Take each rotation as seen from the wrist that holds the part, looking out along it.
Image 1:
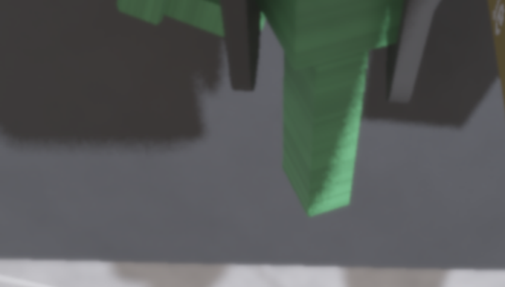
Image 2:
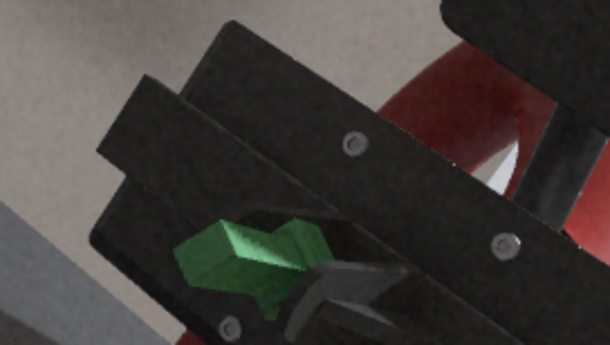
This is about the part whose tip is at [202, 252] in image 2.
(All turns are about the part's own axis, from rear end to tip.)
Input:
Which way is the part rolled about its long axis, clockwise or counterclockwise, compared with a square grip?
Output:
Counterclockwise
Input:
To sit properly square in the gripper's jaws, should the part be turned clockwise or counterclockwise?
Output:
Clockwise
